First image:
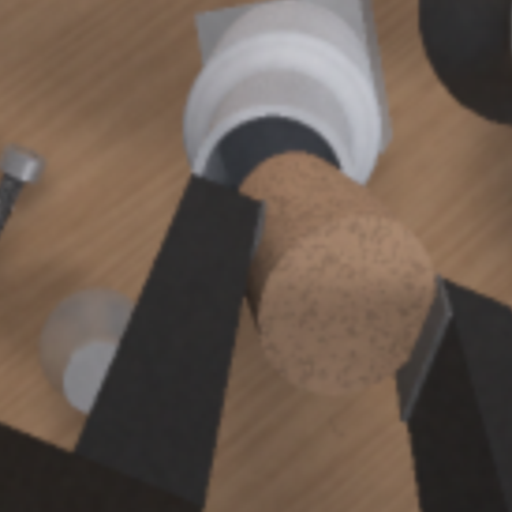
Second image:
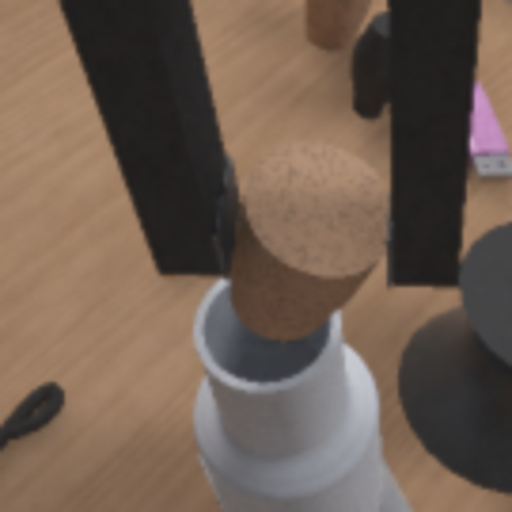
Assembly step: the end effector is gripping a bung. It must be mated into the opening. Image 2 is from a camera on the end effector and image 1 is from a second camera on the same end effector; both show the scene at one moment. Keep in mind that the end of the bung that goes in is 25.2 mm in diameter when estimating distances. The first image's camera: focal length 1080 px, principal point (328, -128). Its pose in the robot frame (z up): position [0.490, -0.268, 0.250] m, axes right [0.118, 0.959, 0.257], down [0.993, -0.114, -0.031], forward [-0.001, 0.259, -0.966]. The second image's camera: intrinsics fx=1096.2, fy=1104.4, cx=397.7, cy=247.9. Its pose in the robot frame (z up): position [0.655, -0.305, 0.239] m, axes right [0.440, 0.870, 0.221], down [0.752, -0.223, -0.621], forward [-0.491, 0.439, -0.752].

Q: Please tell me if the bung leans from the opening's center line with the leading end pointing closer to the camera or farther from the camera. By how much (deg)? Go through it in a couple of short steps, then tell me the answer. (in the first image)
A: Leading end at (289, 208)
30 mm back along its center line: (344, 297)
If it were straight, that would be at (283, 276)
The difference has a component of 17.9 px farther from the camera
At about 6.97 px/mm, that's 17.9 / 6.97 = 2.6 mm
Its rear end leans asin(2.6 / 30) = 5° that way, so its leading end points closer to the camera
So: 5° closer

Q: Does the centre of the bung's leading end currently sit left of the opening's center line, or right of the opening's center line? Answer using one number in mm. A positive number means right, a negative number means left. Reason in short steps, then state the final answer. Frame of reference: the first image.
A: Leading end at (289, 208), opening at (272, 187)
Gap along the axis ≈ 10.8 mm
Pushed straight in, it lands at (291, 189)
Its miss has a component of 19.3 px right
Scale that way ≈ 5.53 px/mm
Offset = 19.3 / 5.53 = 3.5 mm
So: 3.5

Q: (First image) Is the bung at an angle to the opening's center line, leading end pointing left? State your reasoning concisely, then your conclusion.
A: Leading end at (289, 208)
30 mm back along its center line: (344, 297)
If it were straight, that would be at (283, 276)
The difference has a component of 64.2 px right
At about 6.95 px/mm, that's 64.2 / 6.95 = 9.2 mm
Its rear end leans asin(9.2 / 30) = 18° that way, so its leading end points left
So: yes

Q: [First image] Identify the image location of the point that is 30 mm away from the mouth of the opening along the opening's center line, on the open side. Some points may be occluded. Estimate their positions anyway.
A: (263, 246)

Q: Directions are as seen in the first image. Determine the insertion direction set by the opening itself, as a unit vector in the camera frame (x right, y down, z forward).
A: [0.00, -0.01, 1.00]

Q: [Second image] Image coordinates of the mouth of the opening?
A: (267, 324)

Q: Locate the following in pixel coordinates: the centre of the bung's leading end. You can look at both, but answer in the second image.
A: (279, 294)

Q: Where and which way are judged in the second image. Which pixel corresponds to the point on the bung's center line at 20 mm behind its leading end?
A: (304, 243)

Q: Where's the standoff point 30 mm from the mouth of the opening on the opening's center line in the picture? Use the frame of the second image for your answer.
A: (249, 244)

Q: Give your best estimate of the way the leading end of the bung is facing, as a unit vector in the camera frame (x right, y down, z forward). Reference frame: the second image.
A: [-0.31, 0.49, 0.81]

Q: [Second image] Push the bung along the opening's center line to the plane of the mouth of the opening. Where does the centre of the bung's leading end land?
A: (284, 321)
